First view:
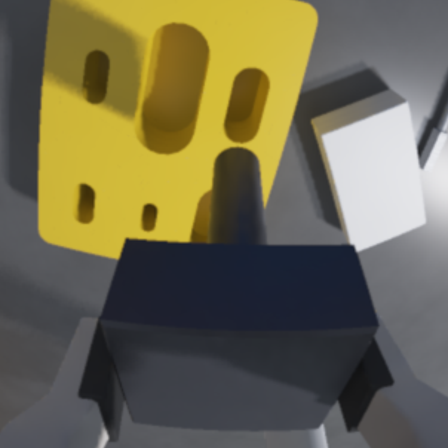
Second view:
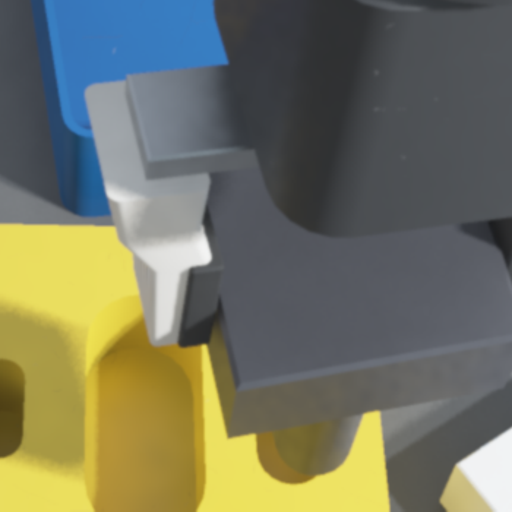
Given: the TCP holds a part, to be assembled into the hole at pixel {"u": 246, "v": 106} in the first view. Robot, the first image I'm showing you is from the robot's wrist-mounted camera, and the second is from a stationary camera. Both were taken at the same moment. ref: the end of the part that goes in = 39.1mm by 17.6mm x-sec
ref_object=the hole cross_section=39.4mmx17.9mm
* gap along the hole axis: 47 mm
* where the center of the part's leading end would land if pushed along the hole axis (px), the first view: [230, 139]
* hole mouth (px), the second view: [288, 411]
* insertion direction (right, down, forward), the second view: [-0.07, 0.64, 0.76]

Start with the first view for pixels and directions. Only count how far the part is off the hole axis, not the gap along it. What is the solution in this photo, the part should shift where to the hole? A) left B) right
B

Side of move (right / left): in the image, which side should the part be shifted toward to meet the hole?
Right

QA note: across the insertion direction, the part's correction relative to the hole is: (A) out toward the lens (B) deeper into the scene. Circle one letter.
A
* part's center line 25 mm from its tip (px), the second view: [312, 352]

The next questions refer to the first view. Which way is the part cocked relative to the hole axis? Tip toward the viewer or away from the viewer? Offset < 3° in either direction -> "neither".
toward

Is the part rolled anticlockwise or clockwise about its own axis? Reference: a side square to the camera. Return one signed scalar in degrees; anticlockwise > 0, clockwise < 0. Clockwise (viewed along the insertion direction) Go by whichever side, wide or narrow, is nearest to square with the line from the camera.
-2.9

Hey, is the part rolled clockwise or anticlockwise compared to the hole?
anticlockwise

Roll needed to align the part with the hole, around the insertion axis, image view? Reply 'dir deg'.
cw 10.7
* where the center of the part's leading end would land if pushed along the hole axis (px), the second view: [277, 480]
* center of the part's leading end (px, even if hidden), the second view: [301, 394]
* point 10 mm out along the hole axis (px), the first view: [248, 113]
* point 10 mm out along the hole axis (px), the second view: [293, 393]
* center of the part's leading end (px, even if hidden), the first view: [235, 188]

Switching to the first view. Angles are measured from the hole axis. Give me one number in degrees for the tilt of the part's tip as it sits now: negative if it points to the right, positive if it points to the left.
-3.8°

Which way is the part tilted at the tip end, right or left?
Right
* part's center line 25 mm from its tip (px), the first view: [235, 230]
